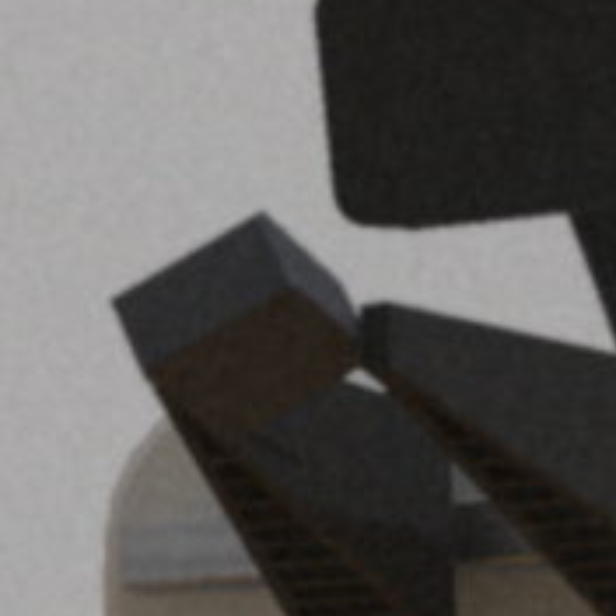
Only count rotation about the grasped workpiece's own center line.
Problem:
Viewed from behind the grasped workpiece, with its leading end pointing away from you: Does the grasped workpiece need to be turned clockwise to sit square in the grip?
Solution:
no

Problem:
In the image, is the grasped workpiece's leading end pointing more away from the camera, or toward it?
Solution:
toward

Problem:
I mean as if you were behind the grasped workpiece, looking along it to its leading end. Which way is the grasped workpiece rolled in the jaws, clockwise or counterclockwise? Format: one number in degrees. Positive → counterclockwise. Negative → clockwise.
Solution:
-25.3
